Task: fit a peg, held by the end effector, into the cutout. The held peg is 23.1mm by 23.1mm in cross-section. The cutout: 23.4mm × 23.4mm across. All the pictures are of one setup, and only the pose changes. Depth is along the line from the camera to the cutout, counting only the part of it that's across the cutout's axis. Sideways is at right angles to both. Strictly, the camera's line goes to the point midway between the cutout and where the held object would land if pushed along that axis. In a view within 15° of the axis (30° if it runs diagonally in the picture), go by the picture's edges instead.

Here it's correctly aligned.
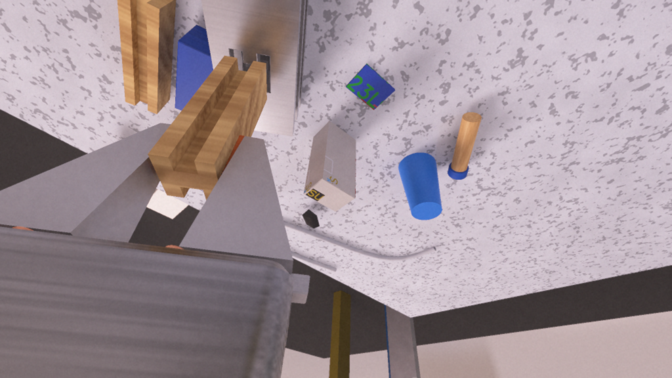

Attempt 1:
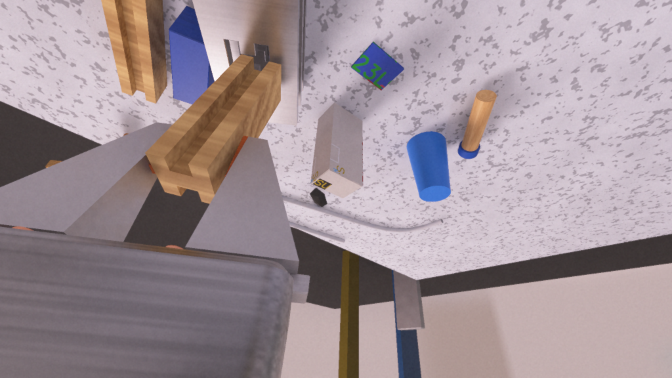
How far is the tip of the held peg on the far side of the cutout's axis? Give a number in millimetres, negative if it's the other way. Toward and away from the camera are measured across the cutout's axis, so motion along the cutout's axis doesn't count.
+3.3

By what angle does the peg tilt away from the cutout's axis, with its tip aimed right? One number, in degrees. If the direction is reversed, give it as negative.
+10.8
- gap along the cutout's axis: 3.6 mm

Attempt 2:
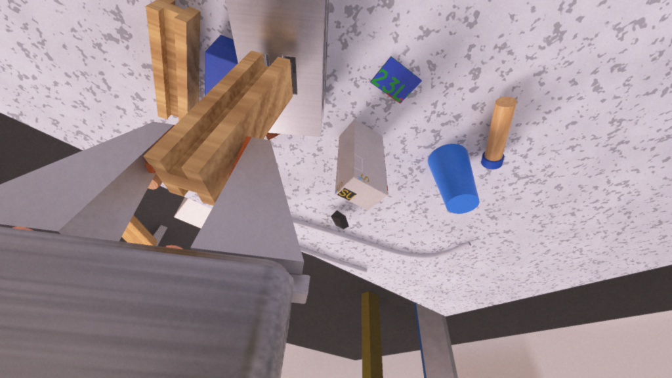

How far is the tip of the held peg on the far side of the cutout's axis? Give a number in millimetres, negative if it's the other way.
-4.5

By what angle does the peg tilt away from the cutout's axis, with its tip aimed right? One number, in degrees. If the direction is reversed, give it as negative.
+10.0
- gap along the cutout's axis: 10.1 mm

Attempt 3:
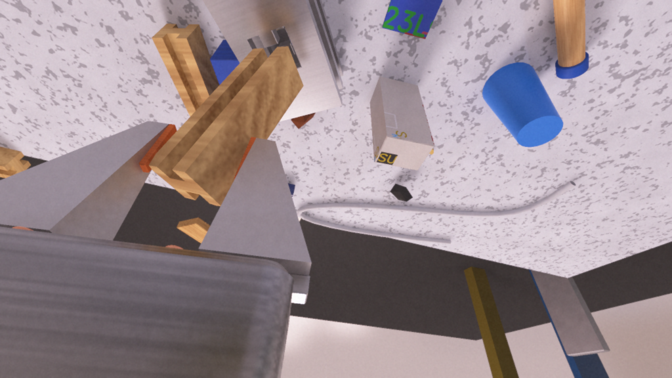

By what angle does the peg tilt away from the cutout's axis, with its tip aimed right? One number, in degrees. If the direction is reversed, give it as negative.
+13.3
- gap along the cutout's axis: 13.0 mm
